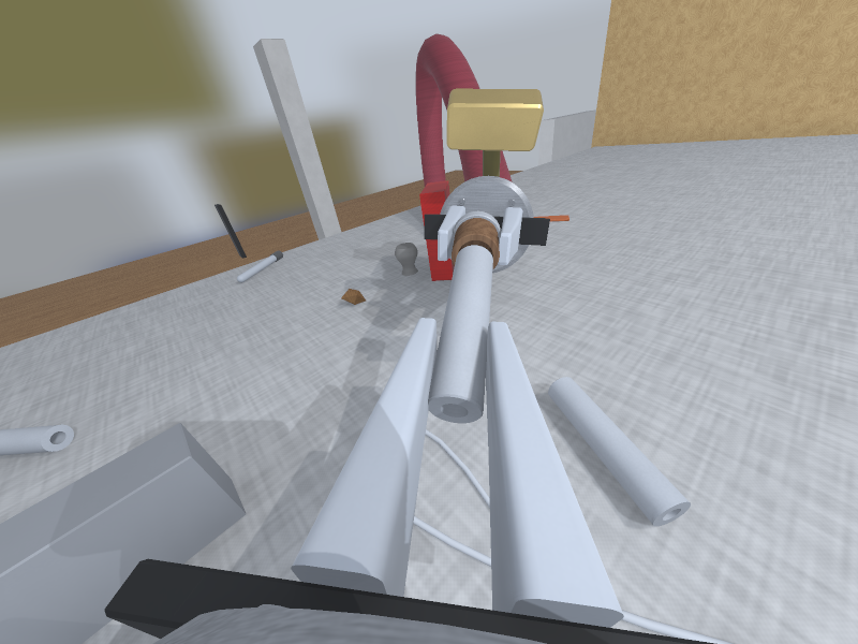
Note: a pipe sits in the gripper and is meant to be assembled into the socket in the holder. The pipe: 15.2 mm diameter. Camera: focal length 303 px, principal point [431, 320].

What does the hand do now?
Tilt the pipe's tail end 3 degrees right and 7 degrees toward the camera, pivoting on its tip. Shift the pipe 10.3 mm away from the camera. Then slide it straight in.

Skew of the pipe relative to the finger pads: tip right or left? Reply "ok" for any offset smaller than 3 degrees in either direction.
Right

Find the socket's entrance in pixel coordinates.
[475, 256]

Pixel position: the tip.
[474, 261]

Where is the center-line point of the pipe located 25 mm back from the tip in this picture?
[468, 302]

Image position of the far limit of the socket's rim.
[474, 272]

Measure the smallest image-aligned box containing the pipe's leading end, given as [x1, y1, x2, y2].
[456, 245, 493, 275]

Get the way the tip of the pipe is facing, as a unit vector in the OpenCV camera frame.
[0.18, -0.72, 0.67]

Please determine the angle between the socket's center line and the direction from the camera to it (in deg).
27 degrees

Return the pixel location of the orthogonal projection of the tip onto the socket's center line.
[473, 282]

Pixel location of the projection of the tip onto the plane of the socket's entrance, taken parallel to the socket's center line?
[475, 237]
